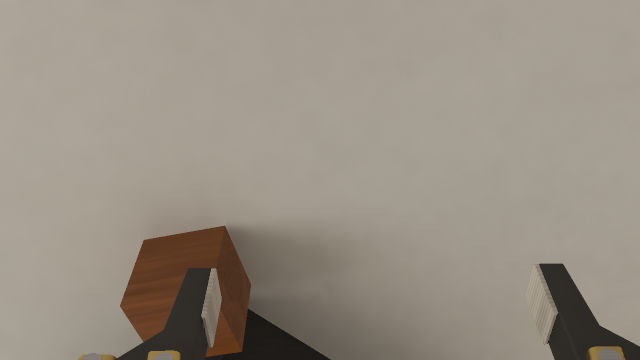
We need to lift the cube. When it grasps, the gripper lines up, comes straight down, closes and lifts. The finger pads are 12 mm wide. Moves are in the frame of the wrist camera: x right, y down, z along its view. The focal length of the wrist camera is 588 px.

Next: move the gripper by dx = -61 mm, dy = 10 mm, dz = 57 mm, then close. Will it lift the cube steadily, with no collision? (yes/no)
yes

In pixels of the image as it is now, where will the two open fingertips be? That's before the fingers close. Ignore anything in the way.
[74, 282] and [297, 280]

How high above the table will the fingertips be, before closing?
16 mm

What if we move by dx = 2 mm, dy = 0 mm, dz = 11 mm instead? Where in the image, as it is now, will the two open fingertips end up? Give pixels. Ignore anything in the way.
[232, 276] and [521, 273]
